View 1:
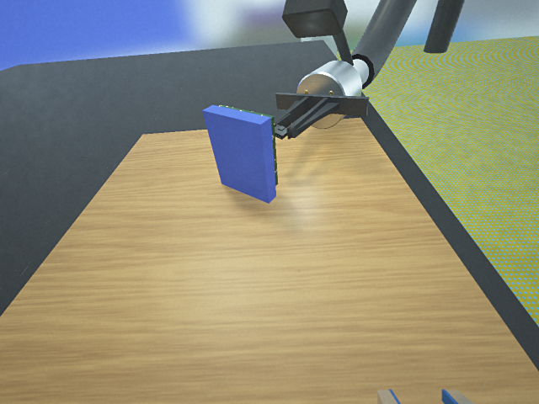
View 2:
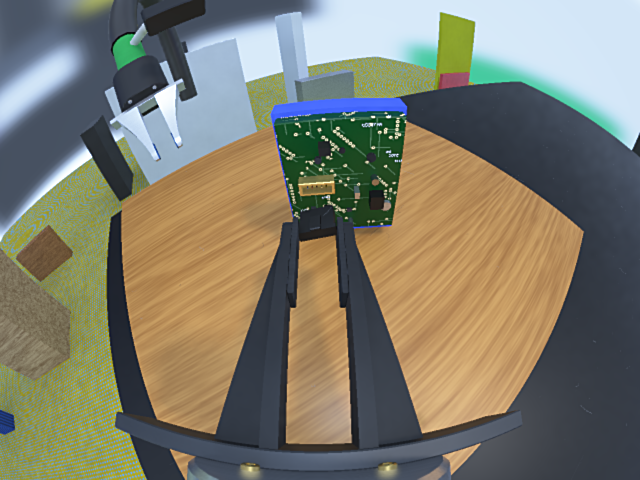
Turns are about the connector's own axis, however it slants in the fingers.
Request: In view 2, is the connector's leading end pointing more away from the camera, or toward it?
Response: away
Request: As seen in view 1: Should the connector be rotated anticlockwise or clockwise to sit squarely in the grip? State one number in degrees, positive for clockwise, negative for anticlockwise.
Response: -16
